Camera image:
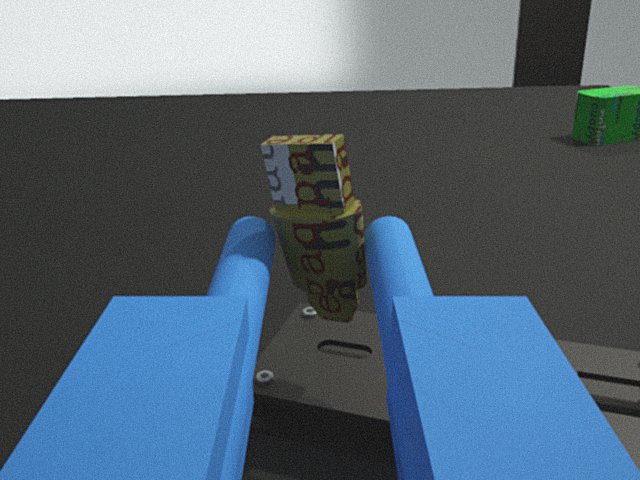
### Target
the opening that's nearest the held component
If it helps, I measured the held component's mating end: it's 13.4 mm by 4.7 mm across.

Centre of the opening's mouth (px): (344, 349)
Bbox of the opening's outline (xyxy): [317, 339, 372, 358]
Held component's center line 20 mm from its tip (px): (322, 247)
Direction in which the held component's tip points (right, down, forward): [0.17, 0.88, 0.44]
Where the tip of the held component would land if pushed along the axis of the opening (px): (338, 364)
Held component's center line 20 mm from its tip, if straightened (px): (333, 244)
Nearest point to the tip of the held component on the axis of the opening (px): (342, 303)
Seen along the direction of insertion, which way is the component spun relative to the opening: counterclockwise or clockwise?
It's spun clockwise.
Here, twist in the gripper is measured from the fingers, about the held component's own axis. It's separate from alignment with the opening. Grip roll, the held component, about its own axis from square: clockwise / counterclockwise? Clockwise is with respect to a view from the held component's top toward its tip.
Clockwise
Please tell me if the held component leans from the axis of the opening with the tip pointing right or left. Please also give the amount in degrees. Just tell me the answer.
7 degrees right
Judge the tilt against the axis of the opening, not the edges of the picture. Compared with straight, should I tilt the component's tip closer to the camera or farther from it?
Closer to the camera.
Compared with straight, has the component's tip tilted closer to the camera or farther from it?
Farther from the camera.
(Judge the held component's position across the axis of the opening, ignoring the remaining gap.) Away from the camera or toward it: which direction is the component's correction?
Away from the camera.
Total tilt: 8 degrees
